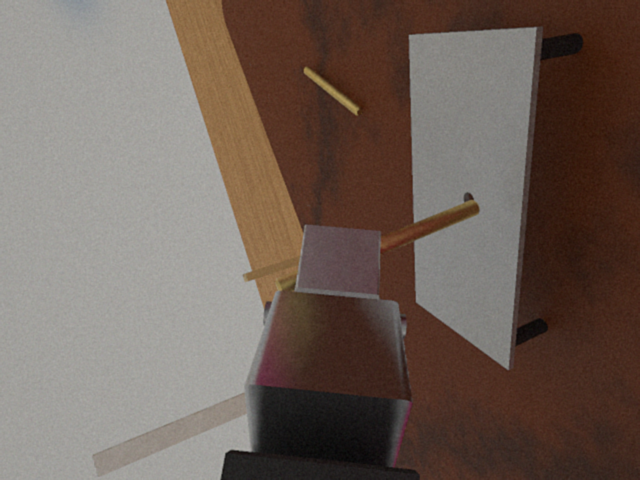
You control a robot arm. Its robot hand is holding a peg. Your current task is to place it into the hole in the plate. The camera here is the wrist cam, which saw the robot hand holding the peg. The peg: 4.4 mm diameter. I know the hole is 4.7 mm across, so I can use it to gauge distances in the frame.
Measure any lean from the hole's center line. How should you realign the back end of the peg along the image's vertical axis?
Tilt it up
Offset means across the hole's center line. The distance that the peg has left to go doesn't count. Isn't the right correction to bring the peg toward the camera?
No
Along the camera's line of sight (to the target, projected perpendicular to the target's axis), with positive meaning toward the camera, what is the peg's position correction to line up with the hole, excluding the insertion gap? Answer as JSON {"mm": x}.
{"mm": -12}
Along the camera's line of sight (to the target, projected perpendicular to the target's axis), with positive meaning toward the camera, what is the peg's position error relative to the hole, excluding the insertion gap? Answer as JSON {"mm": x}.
{"mm": 12}
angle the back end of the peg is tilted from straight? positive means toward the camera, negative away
-10°
